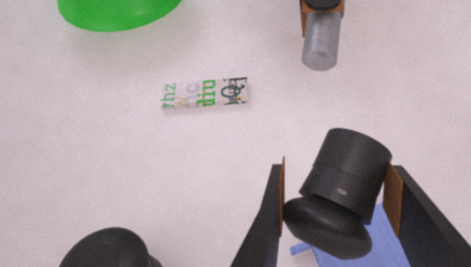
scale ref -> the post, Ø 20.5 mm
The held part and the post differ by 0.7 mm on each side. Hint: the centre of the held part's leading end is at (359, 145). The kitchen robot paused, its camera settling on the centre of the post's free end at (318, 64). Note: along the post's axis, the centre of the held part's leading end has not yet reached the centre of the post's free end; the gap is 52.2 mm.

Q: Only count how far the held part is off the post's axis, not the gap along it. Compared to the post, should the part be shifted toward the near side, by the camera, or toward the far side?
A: Toward the far side, 20.7 mm.

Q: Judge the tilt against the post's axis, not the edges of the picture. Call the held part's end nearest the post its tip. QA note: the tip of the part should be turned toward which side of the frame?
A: Left

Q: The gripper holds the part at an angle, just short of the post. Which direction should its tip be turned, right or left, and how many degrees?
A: Left, 18 degrees

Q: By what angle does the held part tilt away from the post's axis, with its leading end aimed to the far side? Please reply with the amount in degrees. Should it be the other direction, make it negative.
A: 1

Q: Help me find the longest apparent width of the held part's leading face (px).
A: 70 px

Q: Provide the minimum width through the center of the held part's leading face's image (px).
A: 23 px

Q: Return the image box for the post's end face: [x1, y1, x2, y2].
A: [304, 56, 333, 71]

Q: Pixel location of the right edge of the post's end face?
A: (333, 65)

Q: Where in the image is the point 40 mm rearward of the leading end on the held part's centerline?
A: (324, 231)

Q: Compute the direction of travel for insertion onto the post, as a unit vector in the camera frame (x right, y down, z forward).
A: [0.12, -0.91, 0.39]

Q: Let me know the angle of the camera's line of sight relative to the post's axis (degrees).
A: 60°

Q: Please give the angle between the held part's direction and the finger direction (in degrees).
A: 58°

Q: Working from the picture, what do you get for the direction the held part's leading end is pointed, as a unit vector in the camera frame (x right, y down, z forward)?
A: [0.42, -0.84, 0.36]

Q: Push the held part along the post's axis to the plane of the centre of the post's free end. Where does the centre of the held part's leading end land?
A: (364, 46)

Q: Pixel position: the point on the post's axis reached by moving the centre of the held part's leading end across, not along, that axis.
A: (308, 152)
